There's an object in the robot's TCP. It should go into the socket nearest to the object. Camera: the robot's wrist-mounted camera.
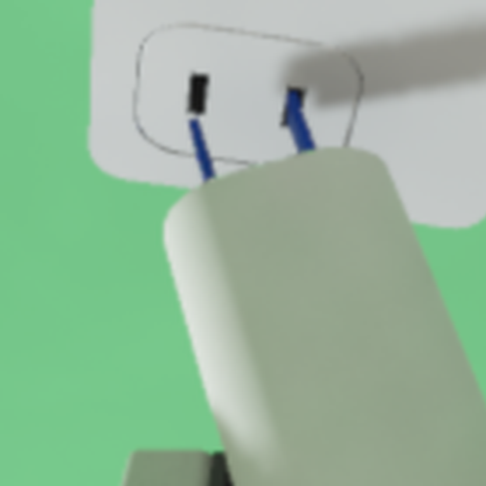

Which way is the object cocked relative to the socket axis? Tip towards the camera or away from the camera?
towards

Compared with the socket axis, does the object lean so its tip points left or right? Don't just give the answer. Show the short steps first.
Tip at (243, 119)
50 mm back along its center line: (359, 455)
If it were straight, that would be at (191, 450)
The difference has a component of 170.1 px right
At about 9.51 px/mm, that's 170.1 / 9.51 = 17.9 mm
Its tail end leans asin(17.9 / 50) = 21° that way, so its tip points left
Answer: left

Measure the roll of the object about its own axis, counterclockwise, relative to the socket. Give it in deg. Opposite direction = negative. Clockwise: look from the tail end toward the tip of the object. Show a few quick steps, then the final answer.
Across its tip, its midline runs from (190, 134) to (296, 105)
Matched to the socket, that would run from (189, 125) to (295, 114)
So it's rolled about 13° counterclockwise
Answer: +13
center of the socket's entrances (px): (245, 101)
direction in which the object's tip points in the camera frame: [-0.32, -0.86, 0.40]
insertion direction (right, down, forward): [0.02, -0.84, 0.53]
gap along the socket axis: 4.0 mm
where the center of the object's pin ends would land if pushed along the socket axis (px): (246, 99)
